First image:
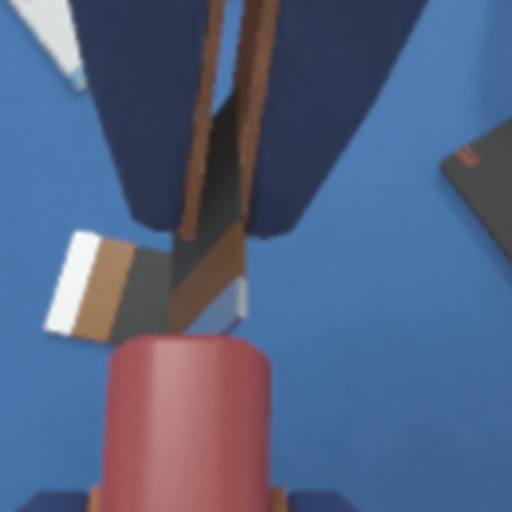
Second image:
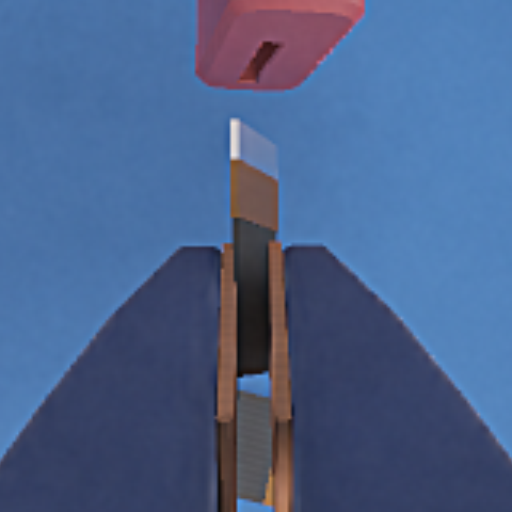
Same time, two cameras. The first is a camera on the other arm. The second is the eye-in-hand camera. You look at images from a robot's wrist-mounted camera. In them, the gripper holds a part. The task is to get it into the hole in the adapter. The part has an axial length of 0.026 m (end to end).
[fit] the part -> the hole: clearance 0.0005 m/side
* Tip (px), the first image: (205, 351)
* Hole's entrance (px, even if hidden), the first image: (200, 427)
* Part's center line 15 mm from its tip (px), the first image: (205, 218)
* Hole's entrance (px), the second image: (259, 64)
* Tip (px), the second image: (255, 134)
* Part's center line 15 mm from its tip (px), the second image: (256, 271)
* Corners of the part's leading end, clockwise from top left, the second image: (230, 120), (238, 119), (277, 146), (269, 146)
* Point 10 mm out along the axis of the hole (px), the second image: (257, 153)
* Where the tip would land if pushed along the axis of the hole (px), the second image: (256, 64)
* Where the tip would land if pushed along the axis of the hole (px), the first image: (204, 427)
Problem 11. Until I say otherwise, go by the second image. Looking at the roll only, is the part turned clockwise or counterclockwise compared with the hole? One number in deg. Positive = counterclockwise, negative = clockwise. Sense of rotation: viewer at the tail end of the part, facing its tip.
24
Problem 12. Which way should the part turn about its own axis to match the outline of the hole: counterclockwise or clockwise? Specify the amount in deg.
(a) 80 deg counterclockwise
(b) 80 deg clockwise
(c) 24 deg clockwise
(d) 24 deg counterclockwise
c
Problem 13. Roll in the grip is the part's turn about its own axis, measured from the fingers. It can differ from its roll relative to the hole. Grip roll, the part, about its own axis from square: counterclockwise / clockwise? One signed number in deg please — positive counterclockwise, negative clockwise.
15
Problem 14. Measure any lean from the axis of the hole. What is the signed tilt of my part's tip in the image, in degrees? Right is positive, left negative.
-2°
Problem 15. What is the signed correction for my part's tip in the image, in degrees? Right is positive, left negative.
2°
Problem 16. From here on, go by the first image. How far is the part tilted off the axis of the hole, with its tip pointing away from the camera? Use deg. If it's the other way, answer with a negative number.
0
